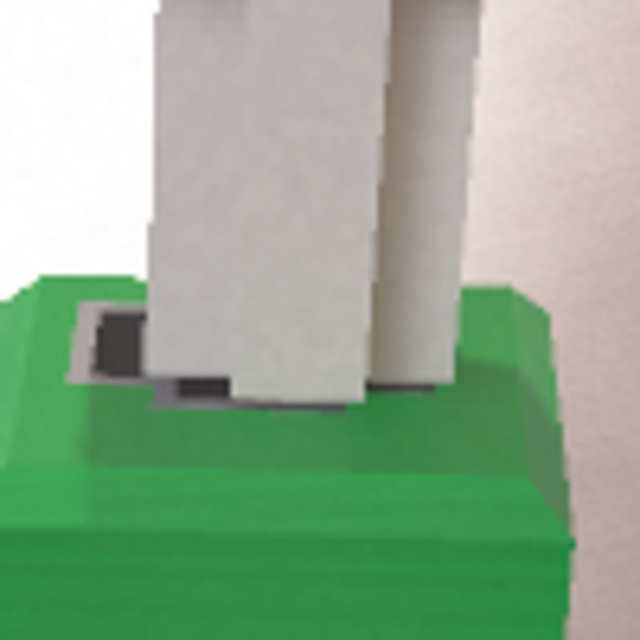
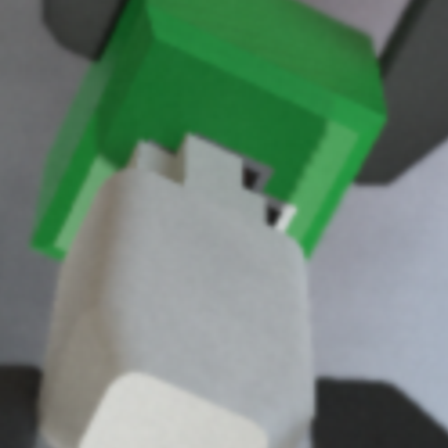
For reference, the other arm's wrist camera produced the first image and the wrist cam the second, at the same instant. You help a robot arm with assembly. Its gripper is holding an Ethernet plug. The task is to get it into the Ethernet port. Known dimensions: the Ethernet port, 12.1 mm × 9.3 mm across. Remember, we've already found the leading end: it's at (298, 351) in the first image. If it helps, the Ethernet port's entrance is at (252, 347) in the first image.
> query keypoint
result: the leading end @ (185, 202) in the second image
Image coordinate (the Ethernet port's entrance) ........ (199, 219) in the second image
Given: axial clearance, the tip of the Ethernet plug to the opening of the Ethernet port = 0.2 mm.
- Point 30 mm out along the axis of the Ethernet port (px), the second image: (196, 367)
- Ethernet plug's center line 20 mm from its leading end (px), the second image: (181, 293)
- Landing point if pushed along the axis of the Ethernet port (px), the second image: (185, 201)
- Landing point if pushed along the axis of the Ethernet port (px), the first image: (298, 356)
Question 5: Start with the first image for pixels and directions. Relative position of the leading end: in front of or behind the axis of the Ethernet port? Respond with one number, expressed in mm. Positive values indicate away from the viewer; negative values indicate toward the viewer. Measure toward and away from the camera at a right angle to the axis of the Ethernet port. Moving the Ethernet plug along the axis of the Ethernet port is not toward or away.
-0.9
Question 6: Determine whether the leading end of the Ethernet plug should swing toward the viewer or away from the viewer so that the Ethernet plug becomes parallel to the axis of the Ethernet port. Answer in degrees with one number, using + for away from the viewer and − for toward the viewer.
0
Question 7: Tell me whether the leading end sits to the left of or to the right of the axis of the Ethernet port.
Right
